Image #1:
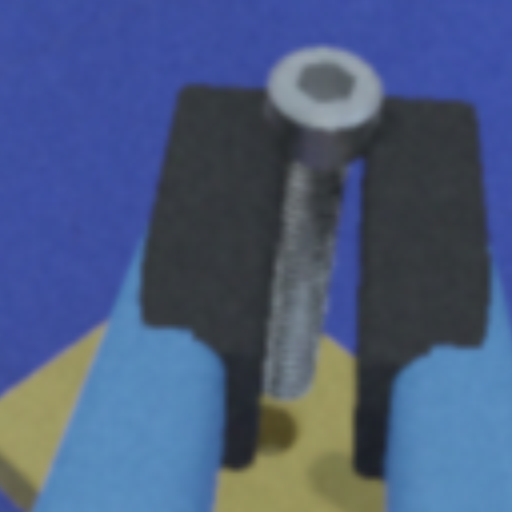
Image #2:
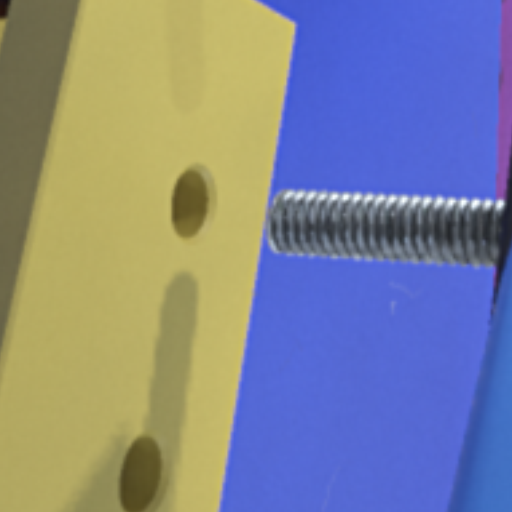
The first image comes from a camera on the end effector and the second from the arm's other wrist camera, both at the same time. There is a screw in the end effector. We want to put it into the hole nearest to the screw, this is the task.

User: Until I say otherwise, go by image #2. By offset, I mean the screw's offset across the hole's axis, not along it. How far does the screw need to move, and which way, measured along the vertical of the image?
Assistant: 2 mm toward the top
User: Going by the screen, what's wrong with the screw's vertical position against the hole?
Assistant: It's low
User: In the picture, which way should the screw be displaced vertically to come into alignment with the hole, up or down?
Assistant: Up
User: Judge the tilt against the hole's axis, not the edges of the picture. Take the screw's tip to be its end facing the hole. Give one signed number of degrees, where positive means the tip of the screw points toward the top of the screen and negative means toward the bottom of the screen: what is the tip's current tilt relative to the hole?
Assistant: 3
